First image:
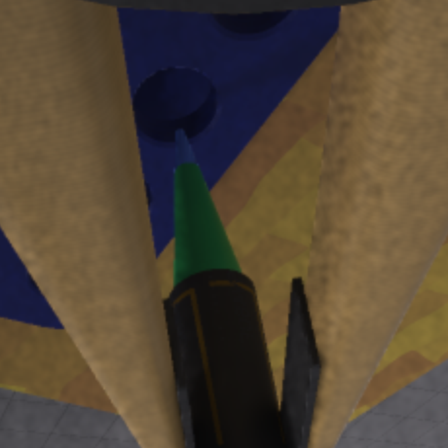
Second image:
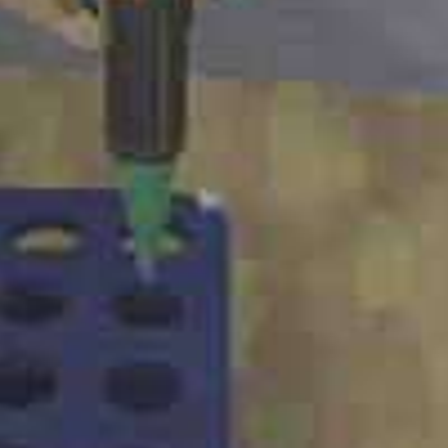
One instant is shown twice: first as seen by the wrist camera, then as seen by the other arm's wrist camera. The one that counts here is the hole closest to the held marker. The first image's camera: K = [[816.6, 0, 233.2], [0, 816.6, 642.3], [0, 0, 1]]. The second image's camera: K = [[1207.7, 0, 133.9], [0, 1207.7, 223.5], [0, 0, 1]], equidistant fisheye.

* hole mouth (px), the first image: (175, 109)
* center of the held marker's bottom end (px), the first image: (179, 132)
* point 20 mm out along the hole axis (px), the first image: (191, 190)
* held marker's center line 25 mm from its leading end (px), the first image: (199, 236)
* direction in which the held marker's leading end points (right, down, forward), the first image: [-0.17, -0.96, 0.21]
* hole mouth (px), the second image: (148, 302)
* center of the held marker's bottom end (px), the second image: (147, 283)
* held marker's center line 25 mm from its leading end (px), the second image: (147, 196)
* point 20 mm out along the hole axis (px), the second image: (148, 235)
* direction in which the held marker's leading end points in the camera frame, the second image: [0.01, 0.81, 0.59]
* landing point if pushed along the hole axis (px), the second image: (147, 302)
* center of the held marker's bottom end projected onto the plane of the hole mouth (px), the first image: (175, 109)
